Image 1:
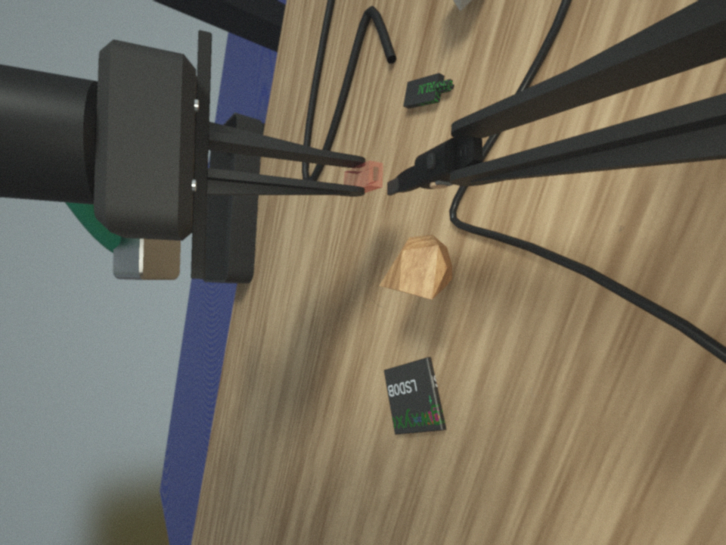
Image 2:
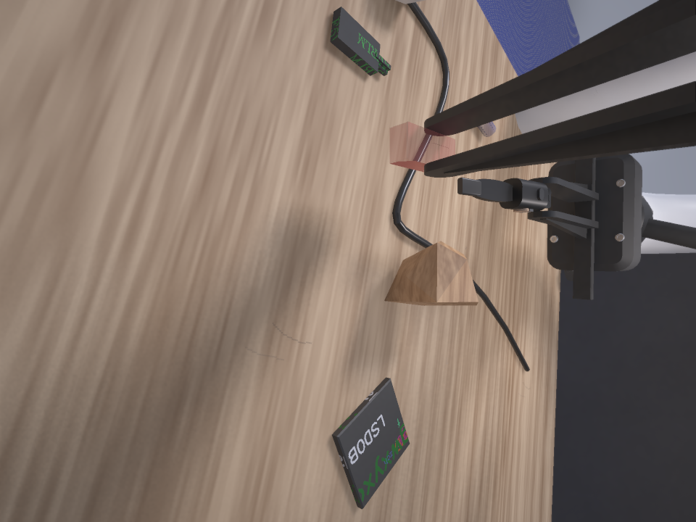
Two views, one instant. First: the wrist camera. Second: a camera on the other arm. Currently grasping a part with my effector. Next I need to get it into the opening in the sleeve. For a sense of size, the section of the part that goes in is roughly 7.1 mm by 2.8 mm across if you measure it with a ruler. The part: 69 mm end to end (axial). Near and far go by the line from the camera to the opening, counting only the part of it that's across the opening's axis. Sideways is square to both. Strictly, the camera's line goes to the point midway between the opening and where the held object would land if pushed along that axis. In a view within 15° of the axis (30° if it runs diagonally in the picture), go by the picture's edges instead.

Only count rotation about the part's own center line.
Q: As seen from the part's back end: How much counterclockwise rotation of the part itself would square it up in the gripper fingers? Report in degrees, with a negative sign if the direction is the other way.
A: 0

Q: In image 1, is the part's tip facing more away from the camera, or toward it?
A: Away
